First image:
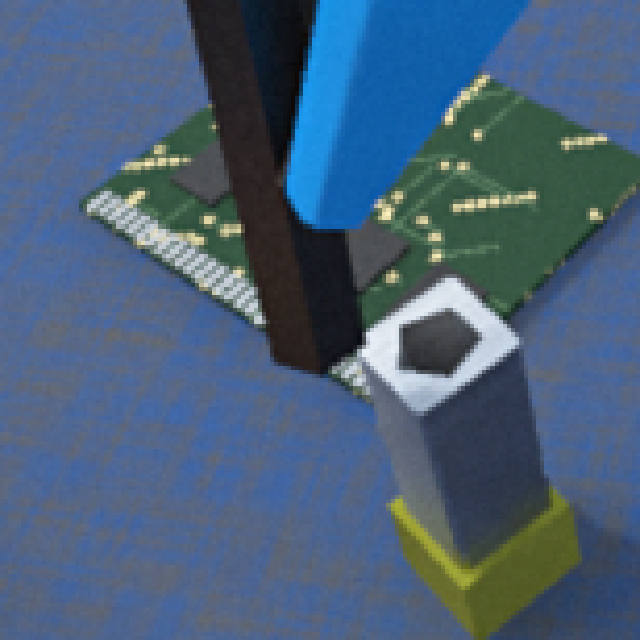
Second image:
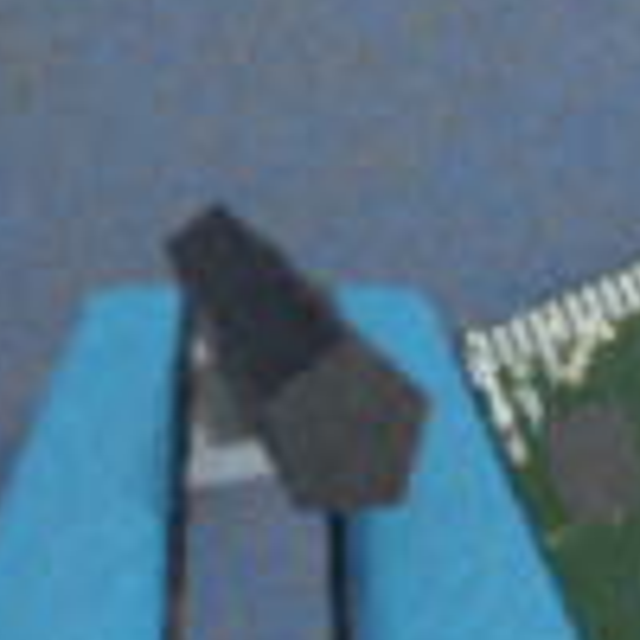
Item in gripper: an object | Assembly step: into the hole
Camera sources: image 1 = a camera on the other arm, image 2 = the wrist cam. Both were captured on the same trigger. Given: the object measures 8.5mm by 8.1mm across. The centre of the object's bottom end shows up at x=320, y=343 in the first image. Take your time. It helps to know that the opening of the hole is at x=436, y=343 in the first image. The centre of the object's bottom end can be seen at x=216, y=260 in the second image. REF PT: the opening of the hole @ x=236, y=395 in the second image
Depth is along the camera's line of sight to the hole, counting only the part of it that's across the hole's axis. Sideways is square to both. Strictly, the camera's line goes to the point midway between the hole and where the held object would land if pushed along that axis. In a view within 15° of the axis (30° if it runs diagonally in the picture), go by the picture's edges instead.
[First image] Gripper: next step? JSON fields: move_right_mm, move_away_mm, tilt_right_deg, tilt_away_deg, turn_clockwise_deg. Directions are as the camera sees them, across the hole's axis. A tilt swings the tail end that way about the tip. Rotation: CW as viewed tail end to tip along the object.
{"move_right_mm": 10.2, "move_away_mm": 3.4, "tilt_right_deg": -4, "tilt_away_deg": -9, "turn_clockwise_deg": -10}
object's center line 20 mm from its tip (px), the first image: x=282, y=169
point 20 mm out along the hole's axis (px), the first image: x=400, y=207
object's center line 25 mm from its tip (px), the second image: x=259, y=315
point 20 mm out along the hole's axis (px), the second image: x=233, y=424
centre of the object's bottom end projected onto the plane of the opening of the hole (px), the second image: x=219, y=255
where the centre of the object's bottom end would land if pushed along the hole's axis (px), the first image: x=340, y=404
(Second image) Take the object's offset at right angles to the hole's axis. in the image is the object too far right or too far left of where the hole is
too far left
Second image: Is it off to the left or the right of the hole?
left
